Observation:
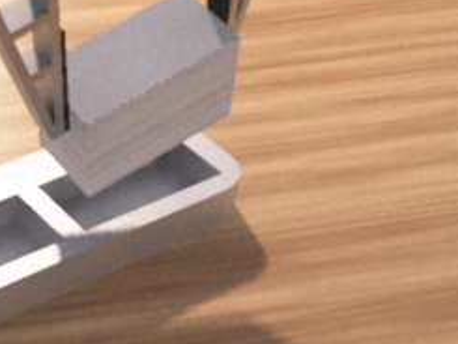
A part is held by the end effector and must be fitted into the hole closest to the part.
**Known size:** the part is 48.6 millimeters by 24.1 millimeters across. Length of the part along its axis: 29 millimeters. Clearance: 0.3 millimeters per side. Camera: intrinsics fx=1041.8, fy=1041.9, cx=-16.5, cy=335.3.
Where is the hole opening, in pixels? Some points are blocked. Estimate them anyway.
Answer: (129, 179)
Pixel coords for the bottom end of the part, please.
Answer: (134, 129)
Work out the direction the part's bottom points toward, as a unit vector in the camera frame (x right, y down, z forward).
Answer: [0.10, 0.50, 0.86]
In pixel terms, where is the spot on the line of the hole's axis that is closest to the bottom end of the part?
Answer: (134, 134)
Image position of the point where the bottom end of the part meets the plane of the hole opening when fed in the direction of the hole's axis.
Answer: (129, 174)
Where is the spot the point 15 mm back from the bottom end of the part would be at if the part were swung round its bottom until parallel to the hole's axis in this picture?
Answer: (138, 83)
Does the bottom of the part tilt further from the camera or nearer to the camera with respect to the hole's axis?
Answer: further
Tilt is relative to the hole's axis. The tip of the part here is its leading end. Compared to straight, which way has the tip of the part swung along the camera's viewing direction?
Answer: Away from the camera
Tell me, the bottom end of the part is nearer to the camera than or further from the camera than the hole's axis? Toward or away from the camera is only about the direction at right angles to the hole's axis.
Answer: further
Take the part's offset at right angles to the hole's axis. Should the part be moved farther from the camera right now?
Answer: No
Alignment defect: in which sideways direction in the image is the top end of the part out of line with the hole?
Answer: Left
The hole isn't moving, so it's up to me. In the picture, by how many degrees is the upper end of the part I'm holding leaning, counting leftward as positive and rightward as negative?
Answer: 3°
